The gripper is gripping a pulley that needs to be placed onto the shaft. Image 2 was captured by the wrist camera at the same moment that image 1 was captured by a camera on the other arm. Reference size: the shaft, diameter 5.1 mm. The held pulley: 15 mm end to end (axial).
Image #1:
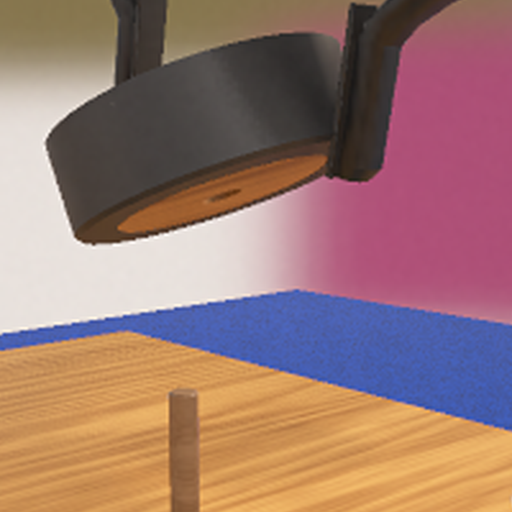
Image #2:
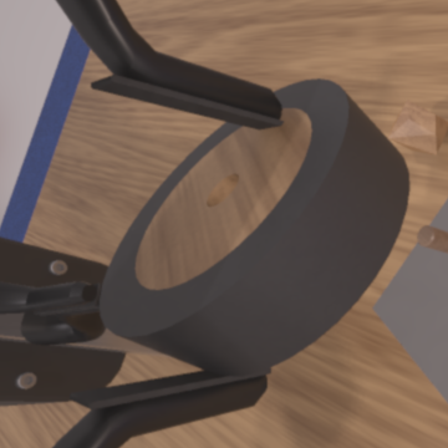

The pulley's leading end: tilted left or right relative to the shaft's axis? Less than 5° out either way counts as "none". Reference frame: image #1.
Right
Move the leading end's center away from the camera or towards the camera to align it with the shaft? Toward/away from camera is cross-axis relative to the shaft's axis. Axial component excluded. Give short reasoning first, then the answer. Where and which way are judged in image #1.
Image #1: leading end at (222, 196), shaft at (183, 391)
Image #2: leading end at (298, 244), shaft at (424, 235)
Let g be the gap along the axis, d the offset away from image #1's camera, and s the offset to the right in image #1
s ≈ 6.5 mm
In image #1 it looks 29.9 mm out along the axis: 0.97 g + 0.26 d - 0.01 s = 29.9
In image #2 it looks 8.1 mm across the axis (down is positive): -0.81 d + 0.59 s = 8.1
Solving: g = 32.3 mm, d = -5.3 mm
=> Away
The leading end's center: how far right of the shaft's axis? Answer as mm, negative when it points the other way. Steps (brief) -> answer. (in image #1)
Leading end at (222, 196), shaft at (183, 391)
Gap along the axis ≈ 32.5 mm
Pushed straight on, it lands at (223, 399)
Its miss has a component of 39.6 px right
Scale that way ≈ 6.12 px/mm
Offset = 39.6 / 6.12 = 6.5 mm
=> 6.5
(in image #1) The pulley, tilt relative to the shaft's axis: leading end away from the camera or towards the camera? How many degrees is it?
13° towards
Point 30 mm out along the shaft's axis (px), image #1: (181, 210)
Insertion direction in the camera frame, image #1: [0.02, 0.98, 0.20]
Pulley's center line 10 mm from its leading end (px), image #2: (251, 210)
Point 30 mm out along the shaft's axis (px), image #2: (318, 201)
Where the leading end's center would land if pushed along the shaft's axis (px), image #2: (420, 271)
